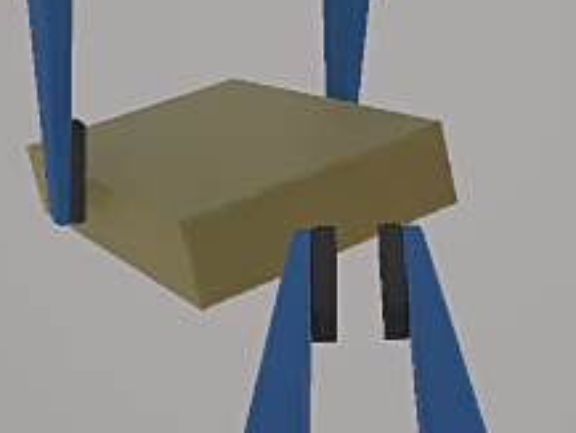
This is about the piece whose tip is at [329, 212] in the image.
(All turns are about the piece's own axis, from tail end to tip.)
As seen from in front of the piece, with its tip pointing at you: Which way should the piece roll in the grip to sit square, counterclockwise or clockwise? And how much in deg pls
clockwise, 15°

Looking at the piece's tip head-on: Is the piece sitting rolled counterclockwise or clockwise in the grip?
counterclockwise
